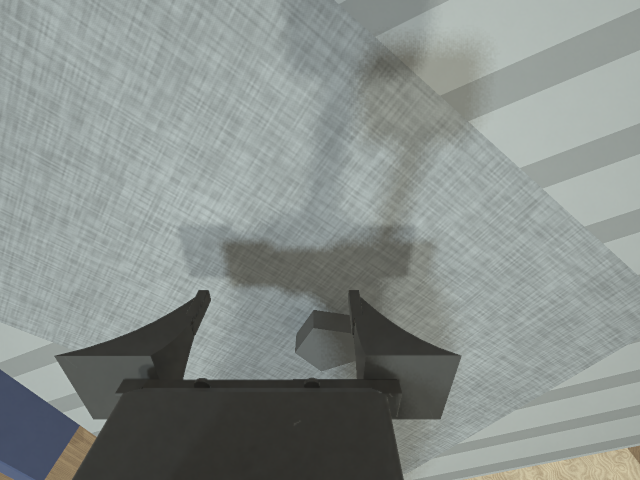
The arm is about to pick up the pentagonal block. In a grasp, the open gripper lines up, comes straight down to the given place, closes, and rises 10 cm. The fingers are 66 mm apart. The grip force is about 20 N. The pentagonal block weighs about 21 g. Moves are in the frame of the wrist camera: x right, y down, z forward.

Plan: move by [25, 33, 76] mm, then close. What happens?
It's held firmly, and lifts cleanly.
